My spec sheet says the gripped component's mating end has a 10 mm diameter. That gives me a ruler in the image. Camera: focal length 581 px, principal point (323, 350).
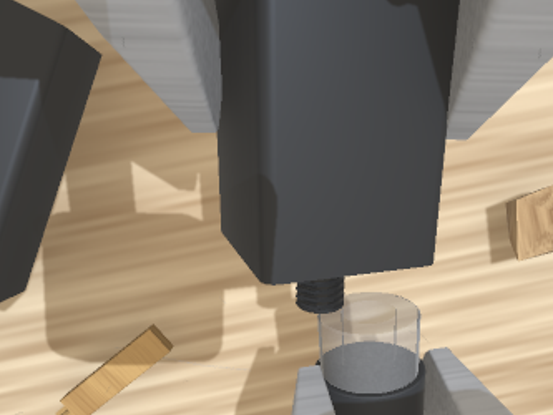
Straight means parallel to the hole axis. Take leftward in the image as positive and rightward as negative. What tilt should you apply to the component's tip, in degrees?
-4°
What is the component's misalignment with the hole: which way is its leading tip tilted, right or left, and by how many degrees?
Left, 4 degrees
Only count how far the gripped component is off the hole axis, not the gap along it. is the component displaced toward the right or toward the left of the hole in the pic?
toward the left
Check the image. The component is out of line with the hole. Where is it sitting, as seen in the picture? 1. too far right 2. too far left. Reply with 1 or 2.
2
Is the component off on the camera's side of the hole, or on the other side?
the camera's side
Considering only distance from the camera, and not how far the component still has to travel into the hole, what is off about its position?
It is too close to the camera
